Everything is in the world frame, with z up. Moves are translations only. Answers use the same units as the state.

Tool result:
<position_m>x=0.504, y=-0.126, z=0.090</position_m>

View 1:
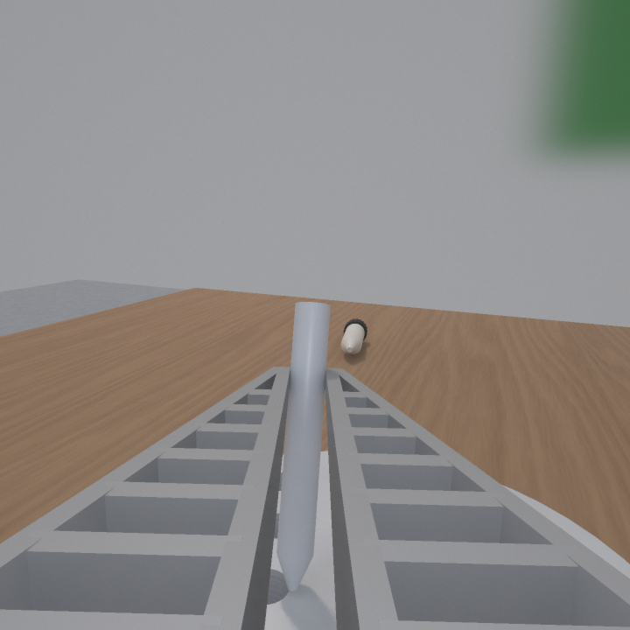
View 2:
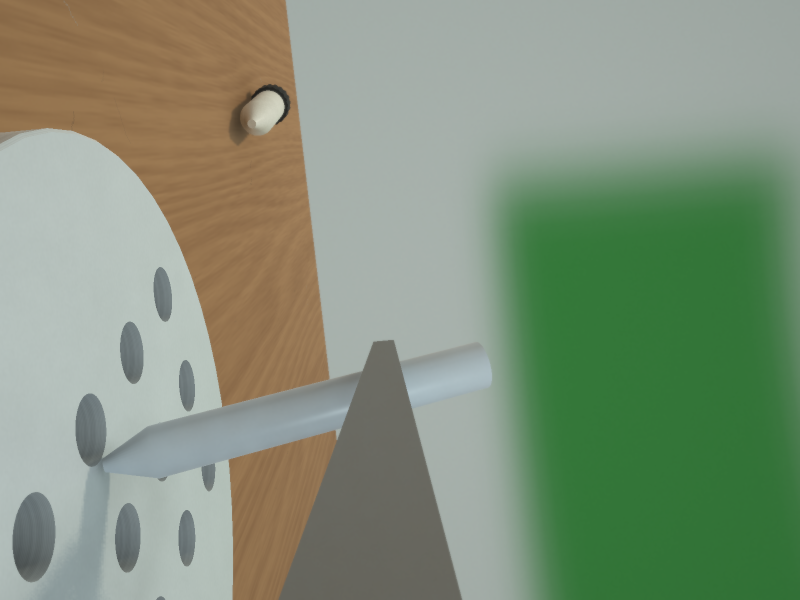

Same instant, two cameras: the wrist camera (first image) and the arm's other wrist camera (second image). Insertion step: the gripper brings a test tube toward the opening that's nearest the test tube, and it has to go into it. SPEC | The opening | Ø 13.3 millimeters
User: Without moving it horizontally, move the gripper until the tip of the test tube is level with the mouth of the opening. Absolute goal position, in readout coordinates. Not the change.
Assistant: x=0.504, y=-0.126, z=0.089
